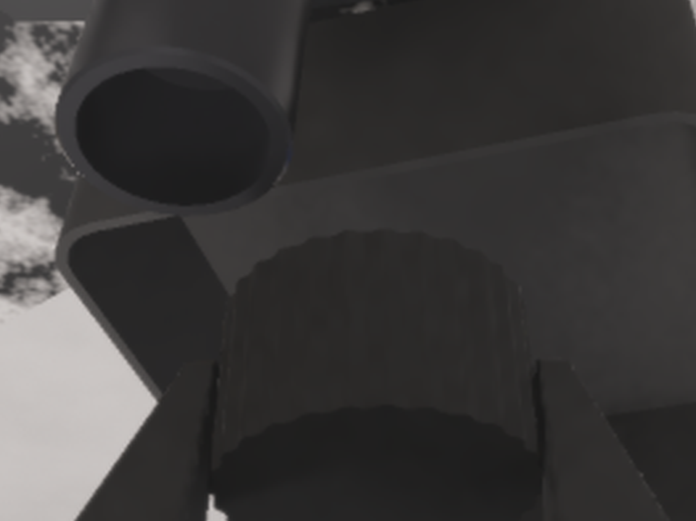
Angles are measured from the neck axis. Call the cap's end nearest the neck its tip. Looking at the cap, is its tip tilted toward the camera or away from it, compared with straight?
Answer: toward
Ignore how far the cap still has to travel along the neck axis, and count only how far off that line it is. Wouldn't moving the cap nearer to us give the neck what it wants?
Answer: Yes
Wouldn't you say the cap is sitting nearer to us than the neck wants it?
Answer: No
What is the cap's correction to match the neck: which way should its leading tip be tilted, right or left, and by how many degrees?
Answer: Right, 3 degrees
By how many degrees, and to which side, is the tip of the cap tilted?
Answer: 3° to the left
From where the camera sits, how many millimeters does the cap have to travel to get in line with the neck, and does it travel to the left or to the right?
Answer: 22 mm, to the left
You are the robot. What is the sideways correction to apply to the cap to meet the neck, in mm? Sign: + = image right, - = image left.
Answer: -22 mm
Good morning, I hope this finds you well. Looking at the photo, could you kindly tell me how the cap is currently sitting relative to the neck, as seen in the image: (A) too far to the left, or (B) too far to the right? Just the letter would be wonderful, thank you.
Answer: B
